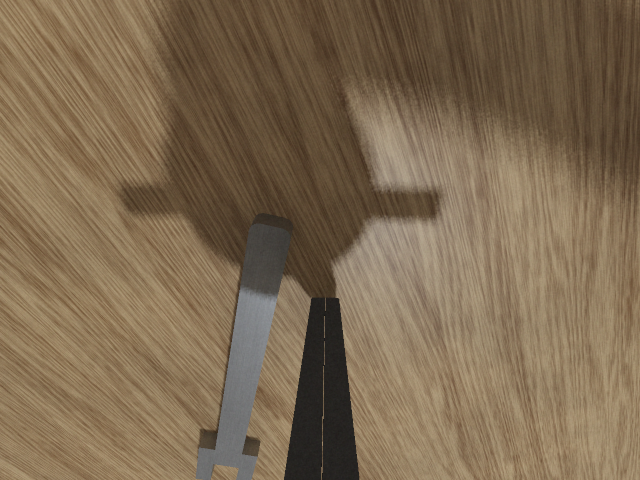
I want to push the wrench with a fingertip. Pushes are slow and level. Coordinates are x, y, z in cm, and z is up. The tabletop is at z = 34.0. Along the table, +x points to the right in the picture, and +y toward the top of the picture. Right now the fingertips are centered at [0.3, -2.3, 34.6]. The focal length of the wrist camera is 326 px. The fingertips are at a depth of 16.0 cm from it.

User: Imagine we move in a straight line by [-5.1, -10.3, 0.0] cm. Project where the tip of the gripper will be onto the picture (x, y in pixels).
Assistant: [244, 426]

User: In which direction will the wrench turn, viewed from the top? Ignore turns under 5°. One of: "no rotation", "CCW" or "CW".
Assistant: no rotation
